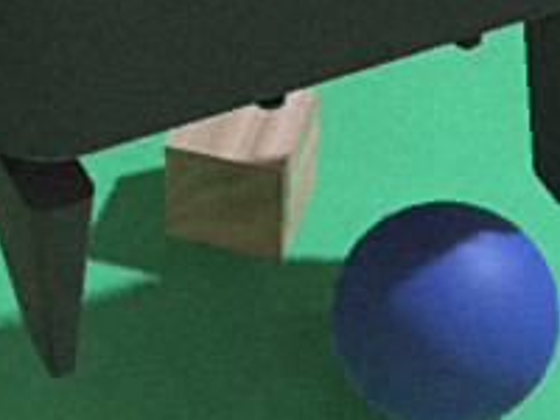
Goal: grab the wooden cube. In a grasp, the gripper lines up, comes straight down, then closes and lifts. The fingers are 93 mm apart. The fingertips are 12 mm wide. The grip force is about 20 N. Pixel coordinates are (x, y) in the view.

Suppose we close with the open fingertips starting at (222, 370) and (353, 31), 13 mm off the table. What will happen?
It's held firmly, and lifts cleanly.
